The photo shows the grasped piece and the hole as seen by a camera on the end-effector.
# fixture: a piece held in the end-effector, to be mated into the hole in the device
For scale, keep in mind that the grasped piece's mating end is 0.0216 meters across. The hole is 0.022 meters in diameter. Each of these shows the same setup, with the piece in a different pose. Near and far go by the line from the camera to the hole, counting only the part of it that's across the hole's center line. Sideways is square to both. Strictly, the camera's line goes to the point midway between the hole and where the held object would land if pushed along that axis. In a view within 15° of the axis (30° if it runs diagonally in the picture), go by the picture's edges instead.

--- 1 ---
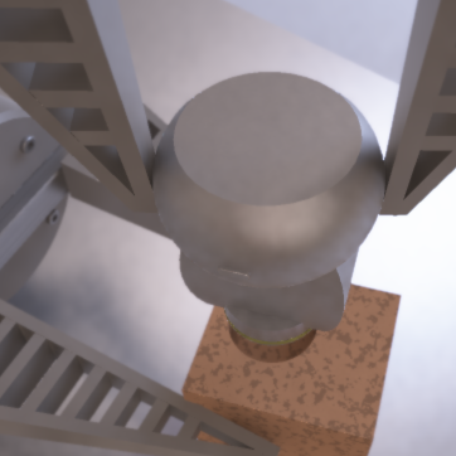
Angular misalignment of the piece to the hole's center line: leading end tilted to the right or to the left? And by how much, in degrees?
0 degrees
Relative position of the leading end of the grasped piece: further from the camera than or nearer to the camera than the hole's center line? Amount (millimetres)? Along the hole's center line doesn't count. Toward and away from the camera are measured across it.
5 mm nearer

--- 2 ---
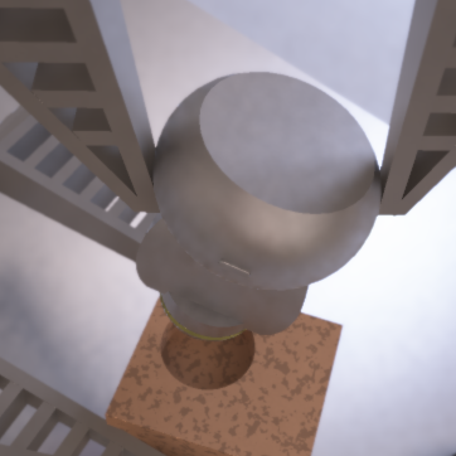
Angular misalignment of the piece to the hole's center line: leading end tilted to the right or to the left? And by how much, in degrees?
12 degrees left
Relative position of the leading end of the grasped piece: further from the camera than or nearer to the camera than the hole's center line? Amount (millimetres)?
4 mm further

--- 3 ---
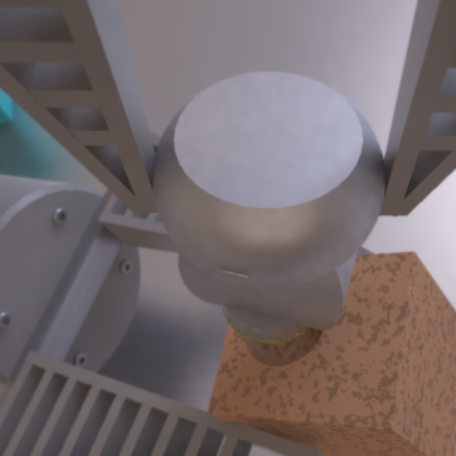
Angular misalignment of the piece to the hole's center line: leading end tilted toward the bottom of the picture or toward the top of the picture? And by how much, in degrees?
22 degrees down
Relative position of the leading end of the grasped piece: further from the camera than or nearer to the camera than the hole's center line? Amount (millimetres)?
0 mm

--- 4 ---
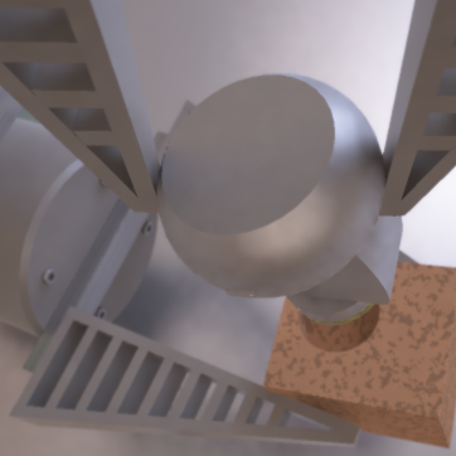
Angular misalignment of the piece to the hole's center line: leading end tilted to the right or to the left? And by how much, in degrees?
4 degrees right
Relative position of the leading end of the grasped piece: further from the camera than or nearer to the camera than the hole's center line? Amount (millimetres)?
6 mm nearer

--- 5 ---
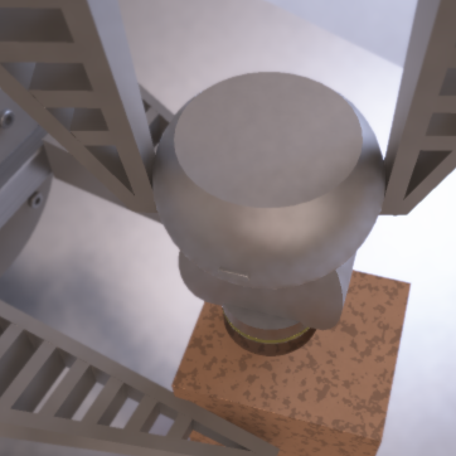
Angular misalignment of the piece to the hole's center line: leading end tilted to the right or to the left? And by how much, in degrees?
0 degrees
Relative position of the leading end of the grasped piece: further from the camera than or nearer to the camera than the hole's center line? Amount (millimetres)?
0 mm
